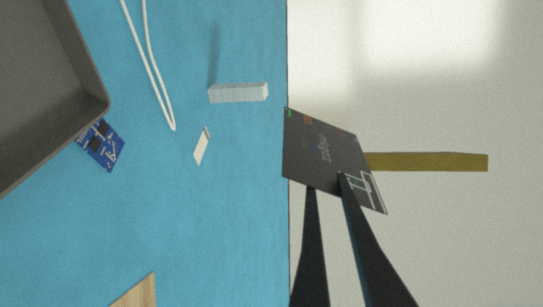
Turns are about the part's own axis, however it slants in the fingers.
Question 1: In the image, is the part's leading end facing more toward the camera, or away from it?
away

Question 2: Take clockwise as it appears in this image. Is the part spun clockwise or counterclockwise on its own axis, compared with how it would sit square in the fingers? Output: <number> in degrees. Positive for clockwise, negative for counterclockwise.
28.7
